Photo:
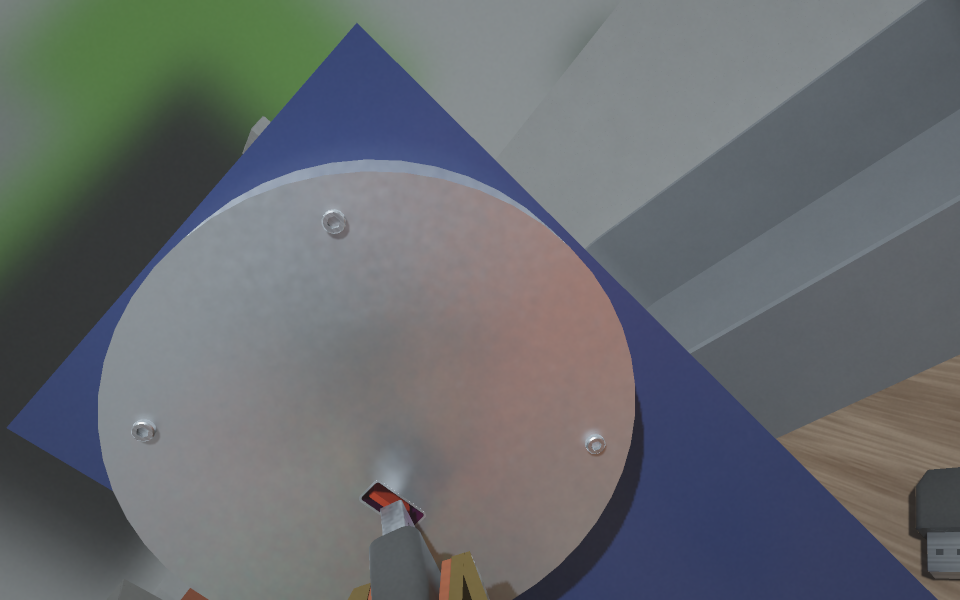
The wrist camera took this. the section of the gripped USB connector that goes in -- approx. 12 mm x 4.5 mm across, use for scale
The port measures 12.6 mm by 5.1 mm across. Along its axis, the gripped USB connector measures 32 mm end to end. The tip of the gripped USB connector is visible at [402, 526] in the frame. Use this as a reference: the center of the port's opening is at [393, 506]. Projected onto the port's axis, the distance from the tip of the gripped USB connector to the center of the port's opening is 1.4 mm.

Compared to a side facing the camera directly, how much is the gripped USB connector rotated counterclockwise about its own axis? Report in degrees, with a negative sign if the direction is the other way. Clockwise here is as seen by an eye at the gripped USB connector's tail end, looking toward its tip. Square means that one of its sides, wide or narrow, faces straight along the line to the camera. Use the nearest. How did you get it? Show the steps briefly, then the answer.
Across its tip, its midline runs from [391, 531] to [412, 521]
Square to the camera, that would run from [391, 528] to [413, 524]
So it's rolled about 16° counterclockwise
=> 16
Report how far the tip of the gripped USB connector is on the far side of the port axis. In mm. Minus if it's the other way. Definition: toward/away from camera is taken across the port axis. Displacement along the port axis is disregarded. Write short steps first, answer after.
Tip at [402, 526], port at [393, 506]
Gap along the axis ≈ 1.4 mm
Pushed straight in, it lands at [402, 521]
Its miss has a component of 15.8 px away from the camera
Scale that way ≈ 4.18 px/mm
Offset = 15.8 / 4.18 = 3.8 mm
=> 3.8
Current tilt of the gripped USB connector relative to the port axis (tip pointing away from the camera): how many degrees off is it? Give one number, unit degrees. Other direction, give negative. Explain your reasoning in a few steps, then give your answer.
If it were straight, the gripped USB connector would be seen about 38° from end-on
It's seen about 36° from end-on
Its tail end leans 38 - 36 = 2° towards the camera, so its tip points away from the camera
=> 2
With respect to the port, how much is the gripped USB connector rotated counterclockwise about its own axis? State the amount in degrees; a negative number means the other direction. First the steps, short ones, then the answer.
Across its tip, its midline runs from [391, 531] to [412, 521]
Matched to the port, that would run from [394, 534] to [409, 518]
So it's rolled about 25° clockwise
=> -25
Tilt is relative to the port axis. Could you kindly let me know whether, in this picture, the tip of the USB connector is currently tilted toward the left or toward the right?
The tip is tilted toward the left.
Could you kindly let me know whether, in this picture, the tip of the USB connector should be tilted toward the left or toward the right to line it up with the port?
The tip should be tilted toward the right.
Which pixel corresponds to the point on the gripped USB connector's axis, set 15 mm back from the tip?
[409, 577]
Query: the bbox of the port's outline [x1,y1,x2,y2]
[360, 481, 425, 531]
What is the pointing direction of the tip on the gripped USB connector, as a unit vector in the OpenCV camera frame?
[-0.20, -0.28, 0.94]
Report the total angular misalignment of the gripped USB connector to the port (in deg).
4
